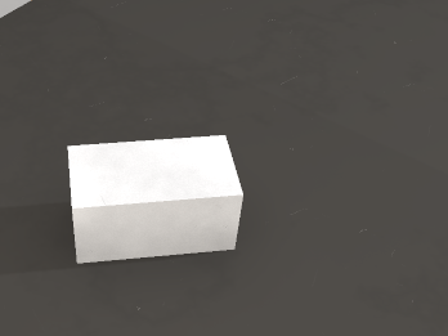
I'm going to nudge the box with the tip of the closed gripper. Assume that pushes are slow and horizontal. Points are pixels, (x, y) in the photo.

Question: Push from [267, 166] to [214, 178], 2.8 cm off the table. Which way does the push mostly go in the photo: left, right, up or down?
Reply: left

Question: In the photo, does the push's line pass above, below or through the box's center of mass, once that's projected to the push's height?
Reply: Through it

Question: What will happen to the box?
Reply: It slides along with almost no turn.
